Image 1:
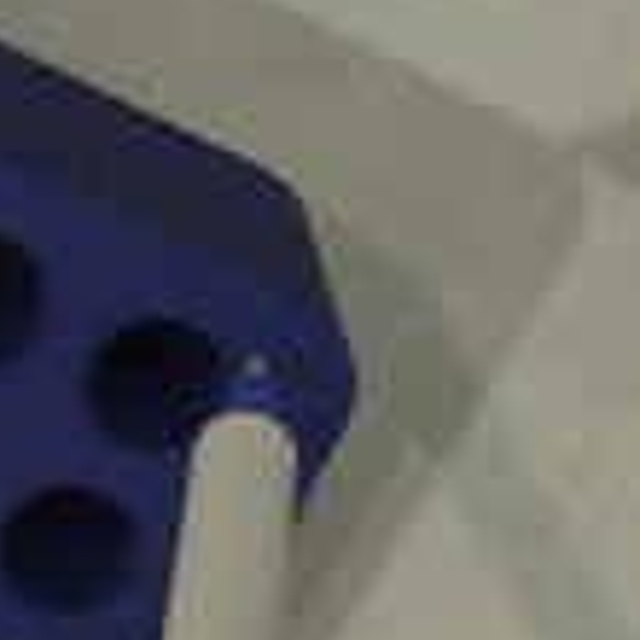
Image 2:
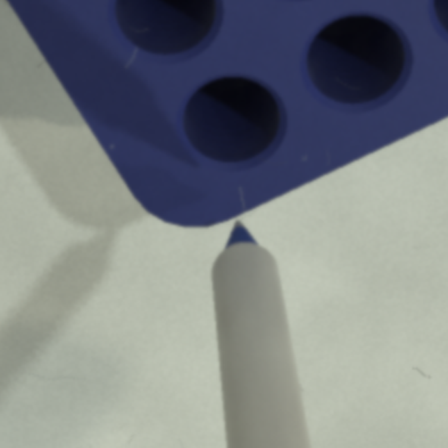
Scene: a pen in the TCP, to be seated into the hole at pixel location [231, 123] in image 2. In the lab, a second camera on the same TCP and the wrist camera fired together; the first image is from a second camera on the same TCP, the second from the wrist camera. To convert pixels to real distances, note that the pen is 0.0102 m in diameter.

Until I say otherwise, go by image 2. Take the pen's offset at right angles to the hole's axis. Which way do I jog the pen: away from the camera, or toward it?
toward
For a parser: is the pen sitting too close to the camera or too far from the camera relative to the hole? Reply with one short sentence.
It is too far from the camera.
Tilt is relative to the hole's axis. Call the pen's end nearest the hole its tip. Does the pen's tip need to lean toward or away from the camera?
It needs to lean toward the camera.
